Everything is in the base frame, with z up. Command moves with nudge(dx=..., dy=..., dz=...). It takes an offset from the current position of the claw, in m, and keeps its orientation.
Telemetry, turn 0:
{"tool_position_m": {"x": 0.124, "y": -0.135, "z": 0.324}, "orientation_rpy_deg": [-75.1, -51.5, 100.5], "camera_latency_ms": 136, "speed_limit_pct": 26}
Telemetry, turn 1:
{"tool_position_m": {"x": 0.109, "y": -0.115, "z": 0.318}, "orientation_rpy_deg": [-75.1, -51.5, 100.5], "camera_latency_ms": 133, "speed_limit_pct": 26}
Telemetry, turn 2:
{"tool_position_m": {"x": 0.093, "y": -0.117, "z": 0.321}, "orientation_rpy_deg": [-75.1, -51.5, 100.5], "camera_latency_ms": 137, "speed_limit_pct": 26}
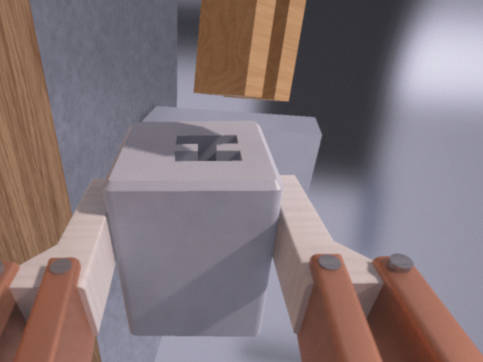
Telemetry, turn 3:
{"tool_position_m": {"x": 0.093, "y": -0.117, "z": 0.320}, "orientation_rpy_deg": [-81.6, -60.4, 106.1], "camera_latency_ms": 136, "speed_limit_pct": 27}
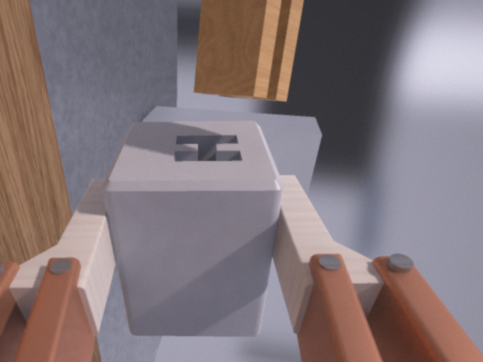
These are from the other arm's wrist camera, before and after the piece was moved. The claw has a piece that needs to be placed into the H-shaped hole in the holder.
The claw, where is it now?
{"x": 0.093, "y": -0.117, "z": 0.320}

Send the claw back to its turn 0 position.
nudge(dx=0.031, dy=-0.018, dz=0.004)

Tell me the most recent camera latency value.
136 ms
